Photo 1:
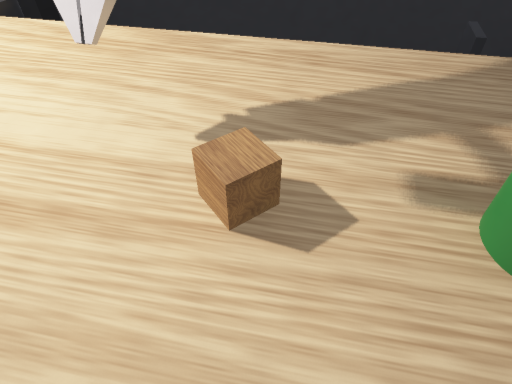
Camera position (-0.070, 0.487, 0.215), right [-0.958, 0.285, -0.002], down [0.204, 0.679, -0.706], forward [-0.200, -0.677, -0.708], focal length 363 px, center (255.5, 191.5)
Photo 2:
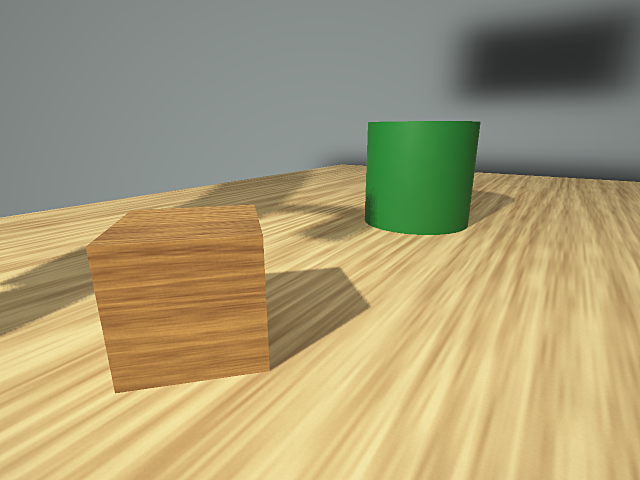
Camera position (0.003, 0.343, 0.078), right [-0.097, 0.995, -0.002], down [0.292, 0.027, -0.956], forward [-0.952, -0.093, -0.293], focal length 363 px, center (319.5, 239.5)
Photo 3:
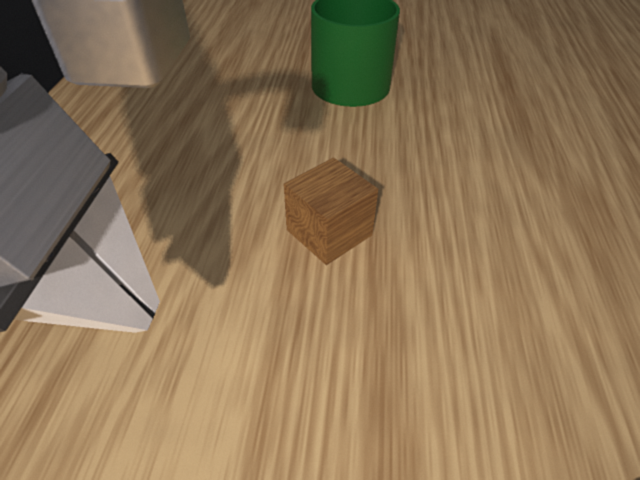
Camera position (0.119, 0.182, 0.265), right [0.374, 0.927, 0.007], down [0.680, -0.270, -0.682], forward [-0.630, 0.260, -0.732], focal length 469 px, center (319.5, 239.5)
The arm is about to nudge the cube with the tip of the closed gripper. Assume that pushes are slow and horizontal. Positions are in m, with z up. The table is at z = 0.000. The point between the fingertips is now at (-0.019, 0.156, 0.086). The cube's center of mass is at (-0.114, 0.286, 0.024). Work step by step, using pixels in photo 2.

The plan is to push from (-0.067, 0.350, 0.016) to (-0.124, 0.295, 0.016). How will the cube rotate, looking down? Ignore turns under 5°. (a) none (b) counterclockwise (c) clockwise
Center of mass: (195, 284)
Path: (379, 408) to (231, 292)
Looking along the push, its line passes 0.014 m right of the center of mass.
Pushing on the right turns it counterclockwise.
Answer: b
